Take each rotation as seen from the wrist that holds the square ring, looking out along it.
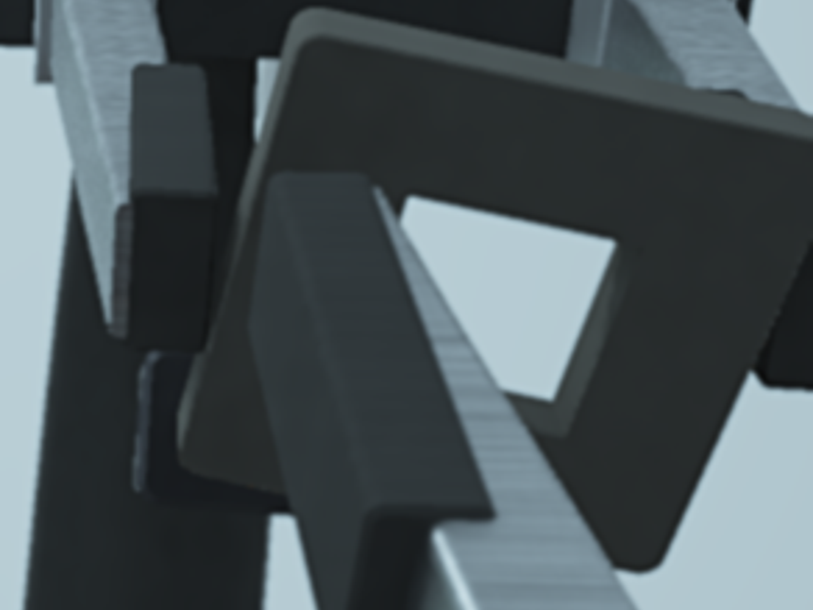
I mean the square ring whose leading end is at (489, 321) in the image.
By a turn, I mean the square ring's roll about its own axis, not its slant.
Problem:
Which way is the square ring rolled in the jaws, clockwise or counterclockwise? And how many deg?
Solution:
Counterclockwise, 10 degrees
